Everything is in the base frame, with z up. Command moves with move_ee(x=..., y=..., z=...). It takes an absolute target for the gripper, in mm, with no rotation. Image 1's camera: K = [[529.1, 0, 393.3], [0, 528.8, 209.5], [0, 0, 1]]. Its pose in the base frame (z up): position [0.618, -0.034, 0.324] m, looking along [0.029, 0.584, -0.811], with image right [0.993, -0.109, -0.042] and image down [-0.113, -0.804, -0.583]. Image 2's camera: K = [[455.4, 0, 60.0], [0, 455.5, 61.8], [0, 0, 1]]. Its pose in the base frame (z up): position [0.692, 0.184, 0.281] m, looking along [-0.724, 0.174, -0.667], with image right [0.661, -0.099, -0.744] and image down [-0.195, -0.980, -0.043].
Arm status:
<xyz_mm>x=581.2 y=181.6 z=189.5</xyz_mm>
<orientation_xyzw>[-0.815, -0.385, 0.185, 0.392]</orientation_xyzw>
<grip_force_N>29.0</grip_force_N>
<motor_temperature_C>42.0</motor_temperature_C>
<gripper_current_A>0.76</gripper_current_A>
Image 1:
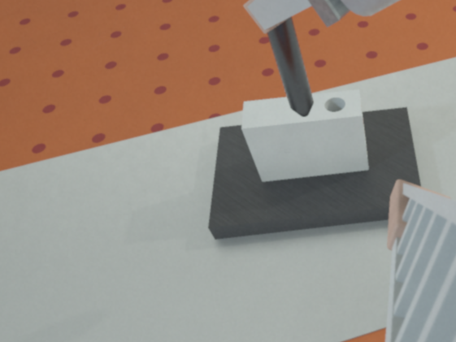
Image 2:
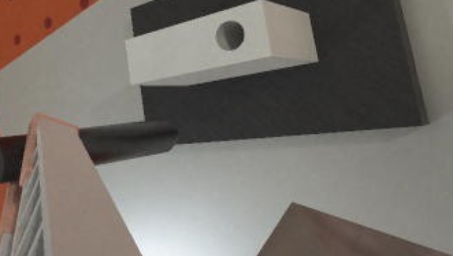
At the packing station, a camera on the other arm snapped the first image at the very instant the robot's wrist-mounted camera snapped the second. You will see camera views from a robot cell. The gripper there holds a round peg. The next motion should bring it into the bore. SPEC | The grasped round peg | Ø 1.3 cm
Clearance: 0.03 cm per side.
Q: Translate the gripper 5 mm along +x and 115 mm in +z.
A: move_ee(x=586.2, y=181.6, z=304.5)
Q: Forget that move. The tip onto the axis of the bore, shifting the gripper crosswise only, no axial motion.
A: move_ee(x=595.3, y=221.9, z=189.5)
